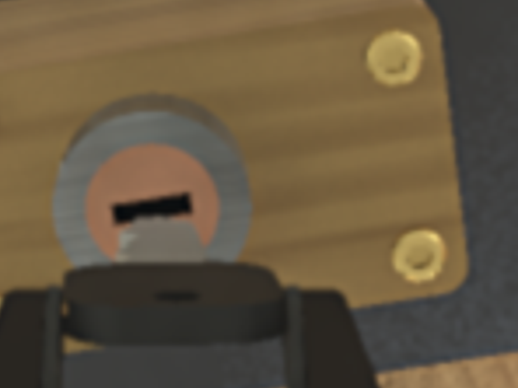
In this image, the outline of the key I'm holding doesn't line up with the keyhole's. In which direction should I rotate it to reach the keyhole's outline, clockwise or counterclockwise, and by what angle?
Counterclockwise, 10°.
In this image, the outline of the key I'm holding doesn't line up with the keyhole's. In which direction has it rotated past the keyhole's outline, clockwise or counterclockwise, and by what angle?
Clockwise, 10°.
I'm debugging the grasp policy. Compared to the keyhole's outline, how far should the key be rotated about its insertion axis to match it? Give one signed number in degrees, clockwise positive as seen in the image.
-10°
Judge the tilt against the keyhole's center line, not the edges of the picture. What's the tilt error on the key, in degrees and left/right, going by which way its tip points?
4° left
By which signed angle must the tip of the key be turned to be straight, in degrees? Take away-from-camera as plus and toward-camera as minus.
-7°
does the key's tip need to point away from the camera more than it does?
no
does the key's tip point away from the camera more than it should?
yes
